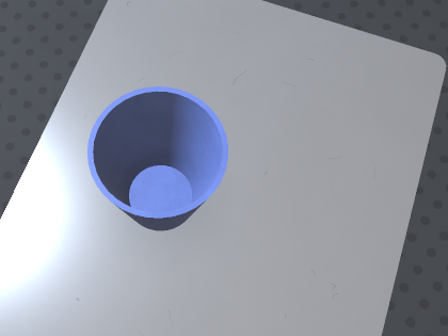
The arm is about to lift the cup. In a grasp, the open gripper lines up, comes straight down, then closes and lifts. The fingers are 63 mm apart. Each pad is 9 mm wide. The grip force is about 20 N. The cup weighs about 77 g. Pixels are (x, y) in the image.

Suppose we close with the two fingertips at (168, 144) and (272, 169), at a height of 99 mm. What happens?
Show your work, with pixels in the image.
Way in: clear.
Between the pads: nothing. They close 2 mm short of it.
Answer: The fingers miss it, and close on air.
